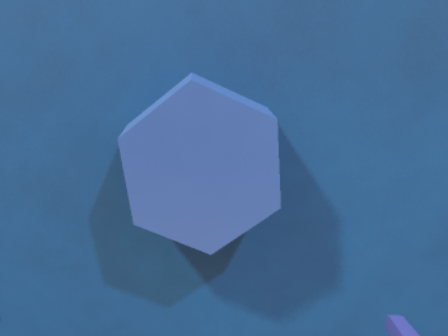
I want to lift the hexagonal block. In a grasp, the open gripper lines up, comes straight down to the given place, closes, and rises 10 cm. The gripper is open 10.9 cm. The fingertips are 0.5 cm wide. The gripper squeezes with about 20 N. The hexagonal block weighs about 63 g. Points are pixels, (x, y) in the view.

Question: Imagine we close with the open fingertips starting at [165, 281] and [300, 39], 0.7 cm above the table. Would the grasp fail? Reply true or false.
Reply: false
